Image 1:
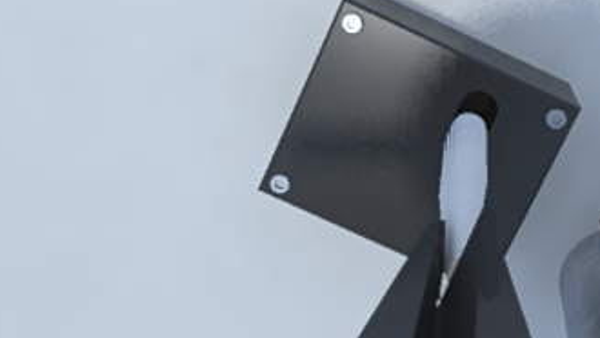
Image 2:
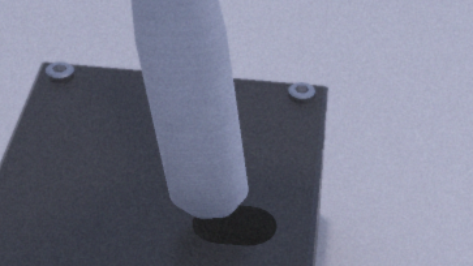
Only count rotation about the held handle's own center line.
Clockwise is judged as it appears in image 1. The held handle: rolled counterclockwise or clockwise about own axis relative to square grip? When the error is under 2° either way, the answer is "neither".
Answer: clockwise
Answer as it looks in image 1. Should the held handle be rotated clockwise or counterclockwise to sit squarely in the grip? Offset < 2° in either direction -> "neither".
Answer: counterclockwise
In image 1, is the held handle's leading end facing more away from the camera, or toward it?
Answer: away
